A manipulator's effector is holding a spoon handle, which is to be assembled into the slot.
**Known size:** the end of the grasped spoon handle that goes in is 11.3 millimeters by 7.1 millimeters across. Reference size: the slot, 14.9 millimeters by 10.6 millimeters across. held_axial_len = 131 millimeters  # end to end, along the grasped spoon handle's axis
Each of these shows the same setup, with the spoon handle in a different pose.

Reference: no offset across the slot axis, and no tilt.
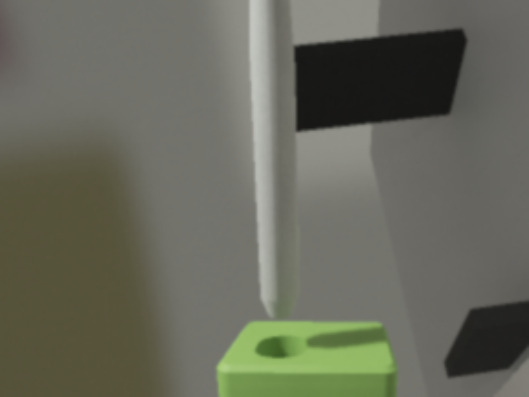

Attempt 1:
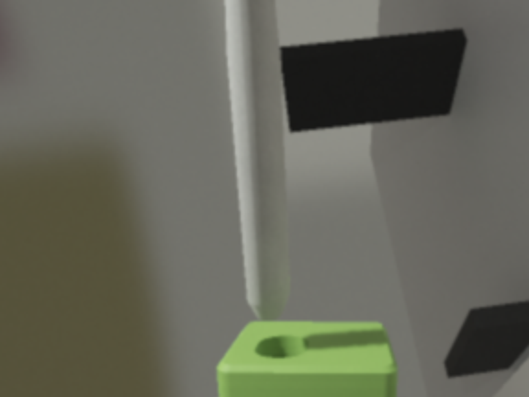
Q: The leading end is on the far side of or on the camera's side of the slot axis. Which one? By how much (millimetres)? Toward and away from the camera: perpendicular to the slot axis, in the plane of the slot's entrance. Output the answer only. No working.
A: far side, 0.5 mm
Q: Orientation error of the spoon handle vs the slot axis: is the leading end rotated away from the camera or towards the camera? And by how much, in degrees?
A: away, 8°
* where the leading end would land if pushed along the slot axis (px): [271, 345]

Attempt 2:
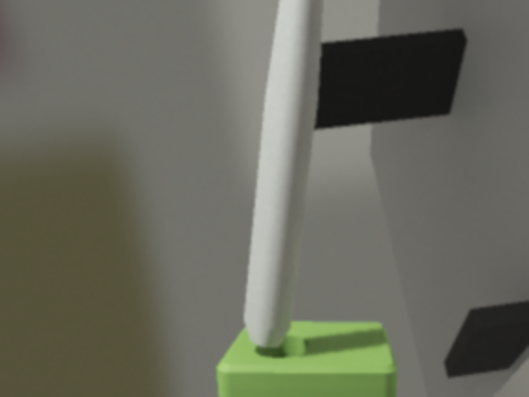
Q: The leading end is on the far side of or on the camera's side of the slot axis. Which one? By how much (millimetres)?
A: camera's side, 3.3 mm
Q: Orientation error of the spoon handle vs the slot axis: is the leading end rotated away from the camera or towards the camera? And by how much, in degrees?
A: towards, 5°
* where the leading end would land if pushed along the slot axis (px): [265, 352]

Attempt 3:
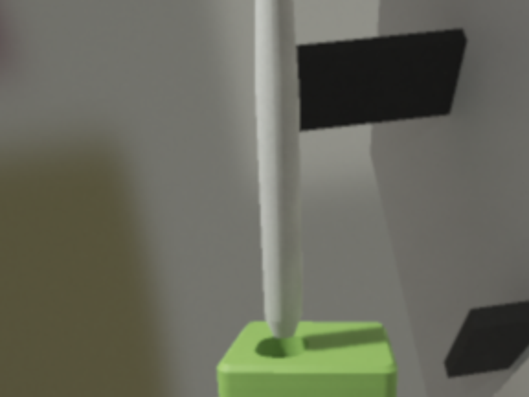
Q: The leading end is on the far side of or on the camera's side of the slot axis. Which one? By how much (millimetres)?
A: far side, 0.1 mm
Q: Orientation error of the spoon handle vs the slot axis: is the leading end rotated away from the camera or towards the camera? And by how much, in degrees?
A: 0°
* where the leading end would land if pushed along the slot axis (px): [285, 345]

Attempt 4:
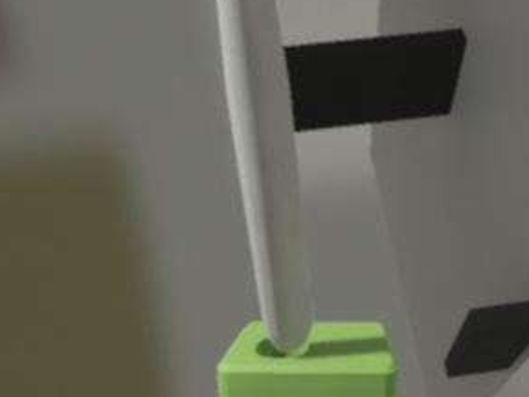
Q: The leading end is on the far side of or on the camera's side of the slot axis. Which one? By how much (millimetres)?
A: camera's side, 3.8 mm
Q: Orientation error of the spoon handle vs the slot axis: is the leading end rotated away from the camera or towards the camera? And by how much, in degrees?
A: away, 8°
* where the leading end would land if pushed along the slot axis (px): [292, 351]

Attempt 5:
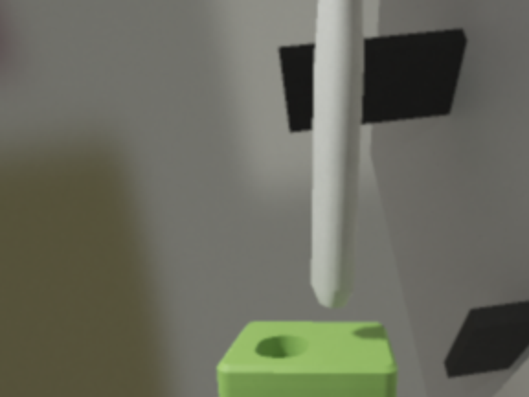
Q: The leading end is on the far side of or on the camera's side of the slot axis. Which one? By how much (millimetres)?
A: far side, 4.9 mm
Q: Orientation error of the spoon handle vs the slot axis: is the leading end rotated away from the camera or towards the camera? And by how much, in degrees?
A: 0°
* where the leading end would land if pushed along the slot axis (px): [332, 338]

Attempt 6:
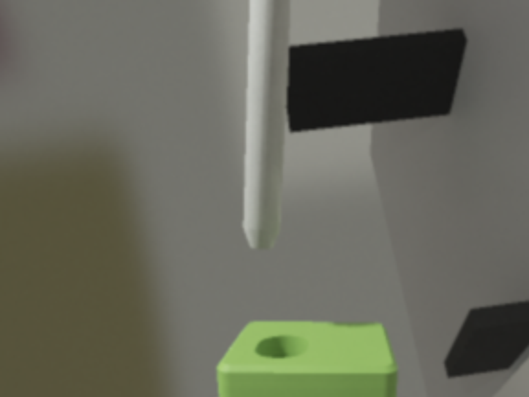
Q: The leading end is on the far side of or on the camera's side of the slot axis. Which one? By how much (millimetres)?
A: far side, 11.9 mm
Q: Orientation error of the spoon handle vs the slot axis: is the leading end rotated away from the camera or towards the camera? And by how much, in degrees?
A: towards, 1°
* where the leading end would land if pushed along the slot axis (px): [265, 330]

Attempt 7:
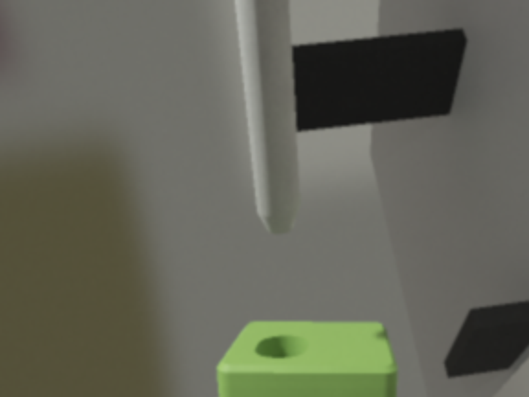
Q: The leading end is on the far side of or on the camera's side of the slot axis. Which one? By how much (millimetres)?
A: camera's side, 0.1 mm
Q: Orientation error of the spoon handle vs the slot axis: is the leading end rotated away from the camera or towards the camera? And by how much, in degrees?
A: away, 15°
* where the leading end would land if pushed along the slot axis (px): [284, 346]
